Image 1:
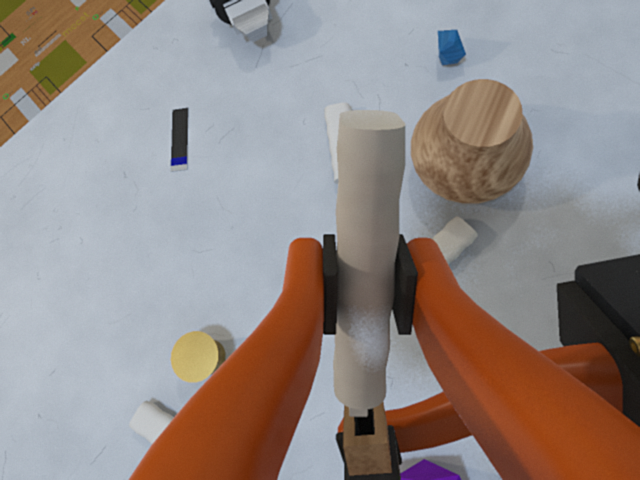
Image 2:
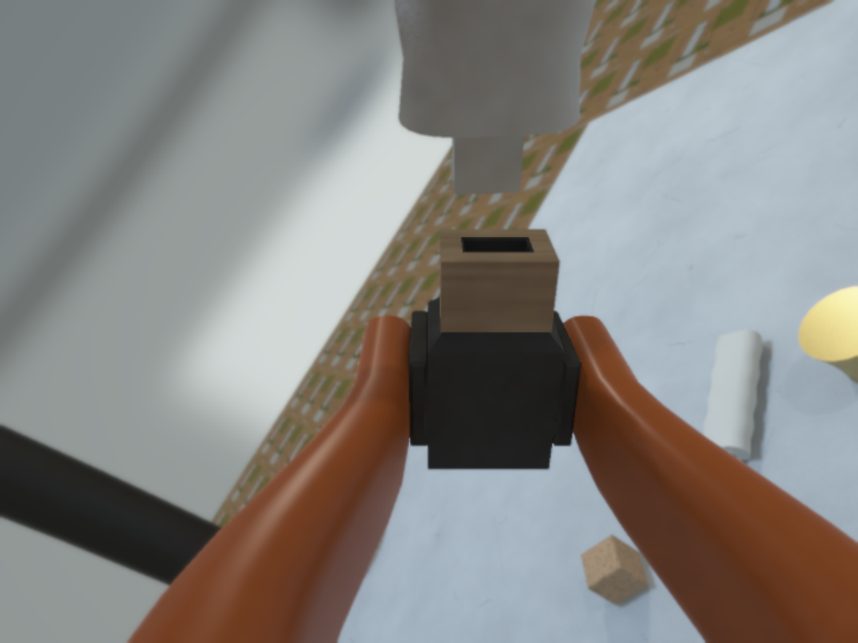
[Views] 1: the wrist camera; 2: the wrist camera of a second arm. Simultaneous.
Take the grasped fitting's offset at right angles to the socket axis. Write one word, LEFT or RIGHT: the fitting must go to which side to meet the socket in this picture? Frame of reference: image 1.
RIGHT

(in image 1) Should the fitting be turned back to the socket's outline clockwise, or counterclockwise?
clockwise

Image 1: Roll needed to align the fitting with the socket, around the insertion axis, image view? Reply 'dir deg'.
cw 3

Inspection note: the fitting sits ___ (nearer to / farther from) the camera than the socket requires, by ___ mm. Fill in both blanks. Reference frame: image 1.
Nearer to, 2 mm

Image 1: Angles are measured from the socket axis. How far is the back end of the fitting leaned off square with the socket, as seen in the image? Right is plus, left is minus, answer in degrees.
10°

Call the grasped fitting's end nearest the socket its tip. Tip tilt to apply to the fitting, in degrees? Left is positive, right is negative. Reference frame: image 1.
-10°

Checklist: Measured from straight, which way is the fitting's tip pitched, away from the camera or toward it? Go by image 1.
The tip is pitched 2° away from the camera.

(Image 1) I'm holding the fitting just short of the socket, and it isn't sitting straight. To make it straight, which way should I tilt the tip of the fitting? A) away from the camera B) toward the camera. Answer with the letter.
B
